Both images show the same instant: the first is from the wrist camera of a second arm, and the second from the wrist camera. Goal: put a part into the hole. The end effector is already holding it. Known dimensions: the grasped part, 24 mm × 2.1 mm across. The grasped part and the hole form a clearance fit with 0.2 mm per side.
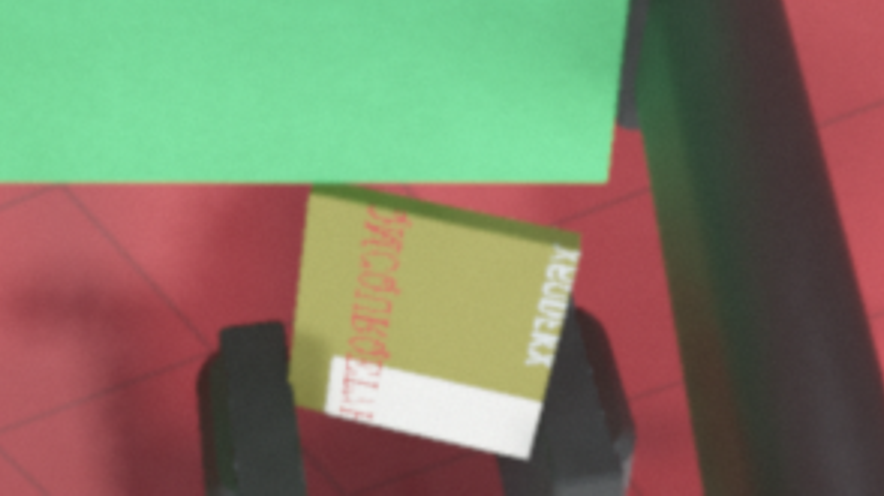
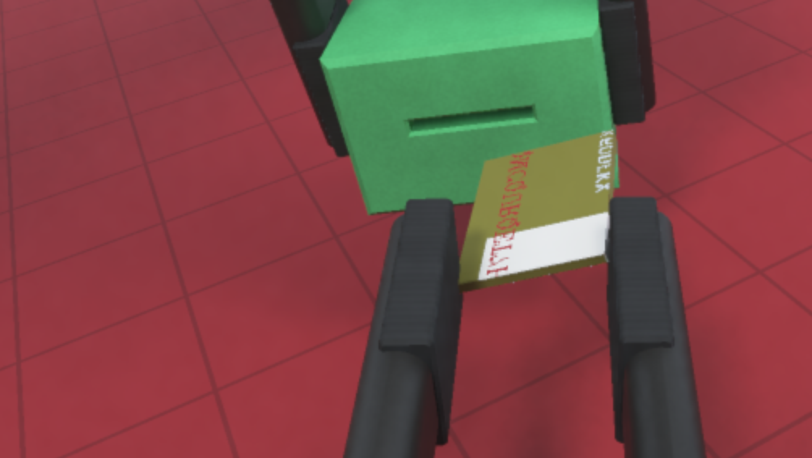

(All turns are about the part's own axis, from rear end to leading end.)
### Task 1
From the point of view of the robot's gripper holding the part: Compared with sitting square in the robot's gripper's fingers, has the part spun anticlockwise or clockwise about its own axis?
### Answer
anticlockwise
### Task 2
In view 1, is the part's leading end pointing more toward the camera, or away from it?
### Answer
toward
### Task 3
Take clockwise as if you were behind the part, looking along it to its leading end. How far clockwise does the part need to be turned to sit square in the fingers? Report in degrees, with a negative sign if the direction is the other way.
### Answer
19
